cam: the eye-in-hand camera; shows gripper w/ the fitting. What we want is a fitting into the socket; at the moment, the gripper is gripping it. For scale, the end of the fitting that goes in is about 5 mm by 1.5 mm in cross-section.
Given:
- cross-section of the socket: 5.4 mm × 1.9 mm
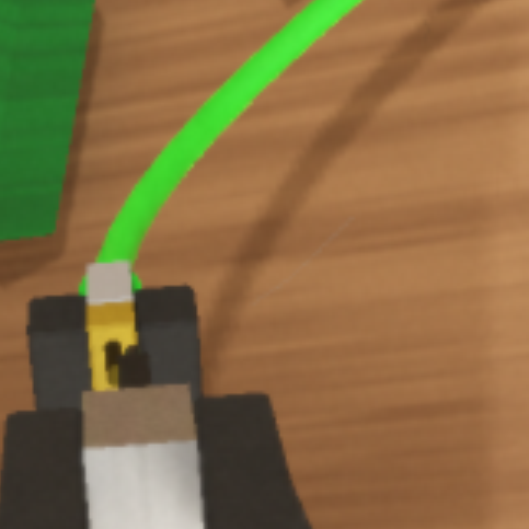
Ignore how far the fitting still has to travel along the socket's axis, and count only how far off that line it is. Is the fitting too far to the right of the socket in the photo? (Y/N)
Y
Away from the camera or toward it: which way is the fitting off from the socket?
toward
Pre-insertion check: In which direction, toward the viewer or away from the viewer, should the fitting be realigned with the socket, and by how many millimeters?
Away from the viewer, 2.4 mm
